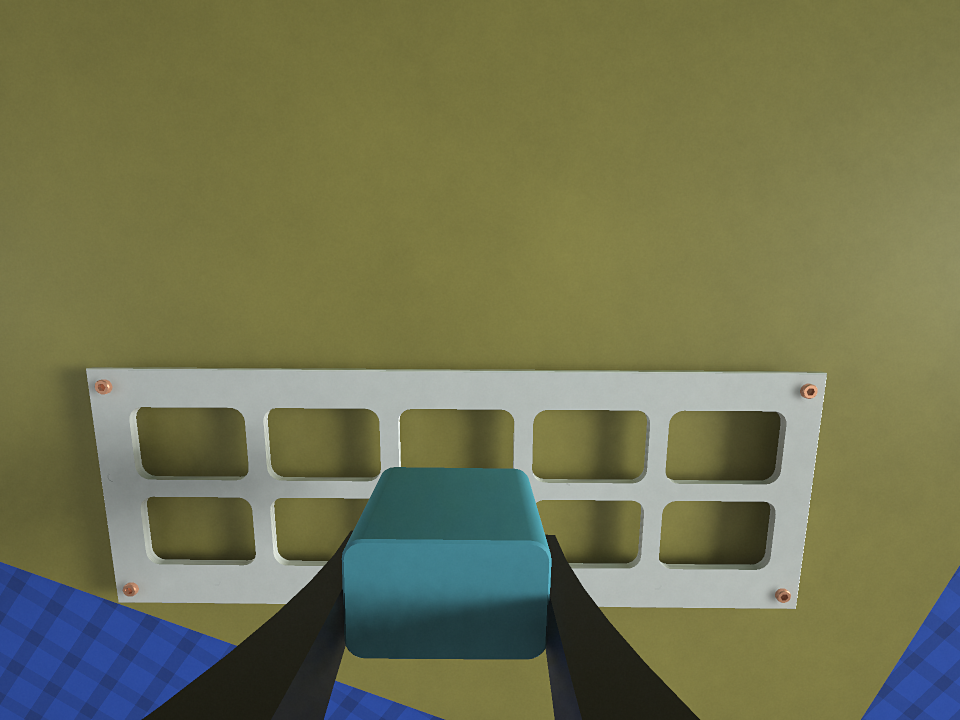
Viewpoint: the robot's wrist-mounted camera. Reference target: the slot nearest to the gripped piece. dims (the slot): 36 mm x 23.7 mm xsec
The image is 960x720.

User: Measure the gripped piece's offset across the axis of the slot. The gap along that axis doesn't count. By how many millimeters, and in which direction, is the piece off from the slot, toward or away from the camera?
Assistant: 2.4 mm away from the camera
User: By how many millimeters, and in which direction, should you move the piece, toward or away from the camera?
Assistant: 2.4 mm toward the camera
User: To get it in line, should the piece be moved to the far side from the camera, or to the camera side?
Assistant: To the camera side, 2.4 mm.
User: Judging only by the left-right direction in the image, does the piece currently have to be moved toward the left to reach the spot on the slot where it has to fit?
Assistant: Yes
